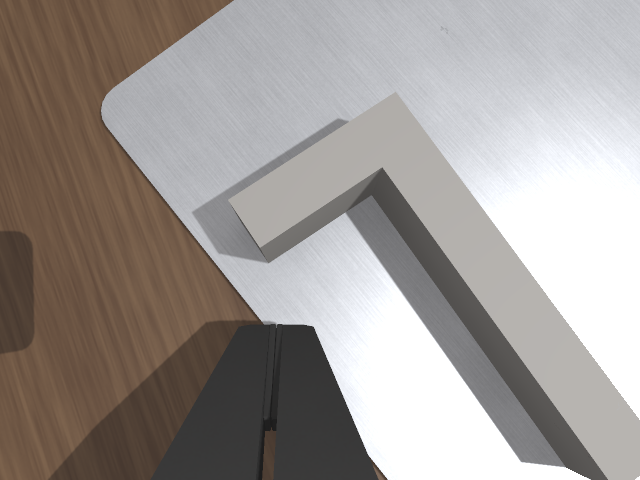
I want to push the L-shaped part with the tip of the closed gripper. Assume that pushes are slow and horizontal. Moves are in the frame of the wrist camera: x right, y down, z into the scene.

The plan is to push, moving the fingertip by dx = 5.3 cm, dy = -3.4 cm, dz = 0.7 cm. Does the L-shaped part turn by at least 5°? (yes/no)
yes

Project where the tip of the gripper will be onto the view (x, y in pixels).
[465, 206]

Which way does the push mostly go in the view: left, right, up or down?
right

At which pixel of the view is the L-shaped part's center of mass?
[438, 263]

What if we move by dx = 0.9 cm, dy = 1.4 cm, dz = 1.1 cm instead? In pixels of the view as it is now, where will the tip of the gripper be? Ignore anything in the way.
[309, 372]

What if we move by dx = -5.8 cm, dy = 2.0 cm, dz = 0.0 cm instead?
[63, 403]

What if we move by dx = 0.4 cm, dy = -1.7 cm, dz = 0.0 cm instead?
[293, 267]
